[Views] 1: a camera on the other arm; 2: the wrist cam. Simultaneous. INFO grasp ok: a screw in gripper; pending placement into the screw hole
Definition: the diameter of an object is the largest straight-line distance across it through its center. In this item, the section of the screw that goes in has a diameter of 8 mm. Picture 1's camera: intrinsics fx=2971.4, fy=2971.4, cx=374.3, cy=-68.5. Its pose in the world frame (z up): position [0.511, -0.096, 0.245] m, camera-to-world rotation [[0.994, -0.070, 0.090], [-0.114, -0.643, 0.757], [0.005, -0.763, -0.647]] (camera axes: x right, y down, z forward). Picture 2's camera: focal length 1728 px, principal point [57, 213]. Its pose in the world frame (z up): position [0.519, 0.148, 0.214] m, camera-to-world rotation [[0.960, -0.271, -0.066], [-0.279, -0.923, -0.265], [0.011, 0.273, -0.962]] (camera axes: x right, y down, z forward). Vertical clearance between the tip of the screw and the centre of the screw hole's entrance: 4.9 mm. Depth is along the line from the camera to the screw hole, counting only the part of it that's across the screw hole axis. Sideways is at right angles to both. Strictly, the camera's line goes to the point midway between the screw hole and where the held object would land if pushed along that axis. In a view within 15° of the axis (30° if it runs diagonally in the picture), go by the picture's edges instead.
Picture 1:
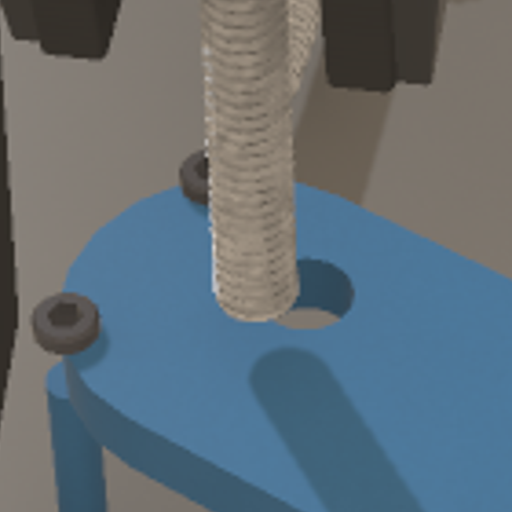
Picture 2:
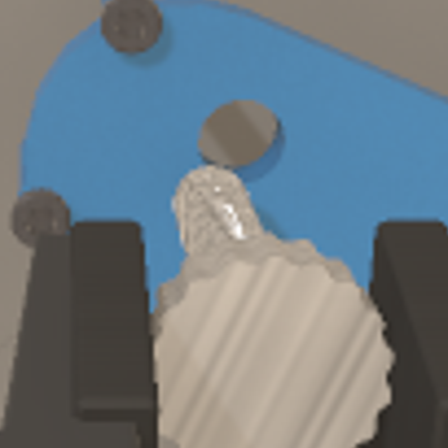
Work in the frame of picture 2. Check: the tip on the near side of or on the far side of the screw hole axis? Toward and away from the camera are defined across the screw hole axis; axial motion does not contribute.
far side
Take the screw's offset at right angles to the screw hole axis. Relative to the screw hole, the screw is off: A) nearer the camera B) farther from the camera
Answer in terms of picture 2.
B
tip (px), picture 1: [256, 294]
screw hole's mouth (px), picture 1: [306, 293]
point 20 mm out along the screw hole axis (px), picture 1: [304, 146]
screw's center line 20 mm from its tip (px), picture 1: [249, 141]
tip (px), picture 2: [210, 200]
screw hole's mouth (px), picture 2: [241, 141]
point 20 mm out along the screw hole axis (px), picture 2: [265, 189]
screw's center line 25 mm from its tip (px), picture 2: [233, 269]
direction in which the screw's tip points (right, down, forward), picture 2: [0.00, -0.26, 0.96]
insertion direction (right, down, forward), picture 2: [-0.01, -0.27, 0.96]
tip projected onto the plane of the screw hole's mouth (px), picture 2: [205, 188]
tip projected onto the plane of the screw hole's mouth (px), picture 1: [257, 328]
